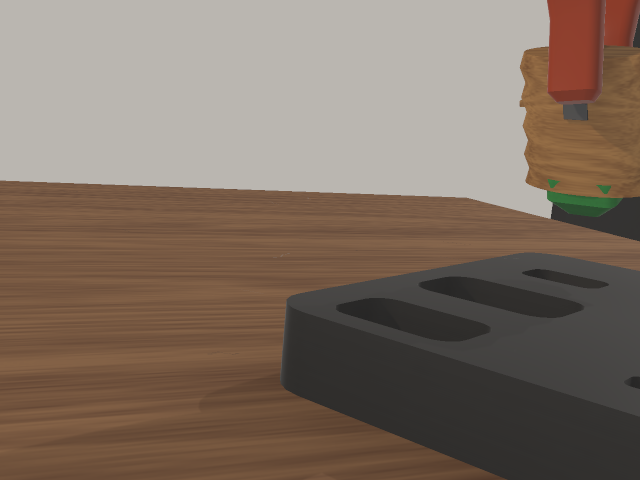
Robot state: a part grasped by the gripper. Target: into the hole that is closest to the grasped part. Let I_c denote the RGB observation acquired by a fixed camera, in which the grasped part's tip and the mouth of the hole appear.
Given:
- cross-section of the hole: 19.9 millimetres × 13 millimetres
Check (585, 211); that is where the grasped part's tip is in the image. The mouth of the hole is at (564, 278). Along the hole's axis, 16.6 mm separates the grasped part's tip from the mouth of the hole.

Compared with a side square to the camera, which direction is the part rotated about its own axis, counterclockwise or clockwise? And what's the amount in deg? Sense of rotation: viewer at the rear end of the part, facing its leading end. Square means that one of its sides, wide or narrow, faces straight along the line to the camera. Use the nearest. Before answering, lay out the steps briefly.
Across its leading end, its midline runs from (570, 209) to (602, 213)
Square to the camera, that would run from (569, 211) to (602, 210)
So it's rolled about 20° clockwise
=> clockwise, 20°
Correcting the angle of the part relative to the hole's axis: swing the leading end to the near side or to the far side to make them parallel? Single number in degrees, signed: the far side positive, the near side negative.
-20
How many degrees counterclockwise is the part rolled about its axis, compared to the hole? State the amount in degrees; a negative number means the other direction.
5
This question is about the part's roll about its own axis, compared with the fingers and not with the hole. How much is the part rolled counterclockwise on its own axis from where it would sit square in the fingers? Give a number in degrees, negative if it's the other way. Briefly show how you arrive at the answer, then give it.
Across its leading end, its midline runs from (570, 209) to (602, 213)
Square in the fingers, that would run from (570, 209) to (602, 213)
So it's rolled about 0°
=> 0
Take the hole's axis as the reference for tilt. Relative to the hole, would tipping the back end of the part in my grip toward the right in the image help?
Yes
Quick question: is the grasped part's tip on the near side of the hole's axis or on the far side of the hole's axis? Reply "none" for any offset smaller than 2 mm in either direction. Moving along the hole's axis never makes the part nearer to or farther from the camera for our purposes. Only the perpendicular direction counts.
far side
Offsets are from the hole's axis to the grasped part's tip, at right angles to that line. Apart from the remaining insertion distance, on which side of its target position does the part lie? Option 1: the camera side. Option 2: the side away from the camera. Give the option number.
2
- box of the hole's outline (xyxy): [521, 269, 609, 288]
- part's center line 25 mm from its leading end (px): (584, 116)
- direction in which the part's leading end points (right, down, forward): [0.16, 0.88, 0.44]
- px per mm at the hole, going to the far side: 0.7
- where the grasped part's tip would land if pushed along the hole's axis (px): (576, 275)
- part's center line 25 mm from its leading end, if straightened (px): (600, 111)
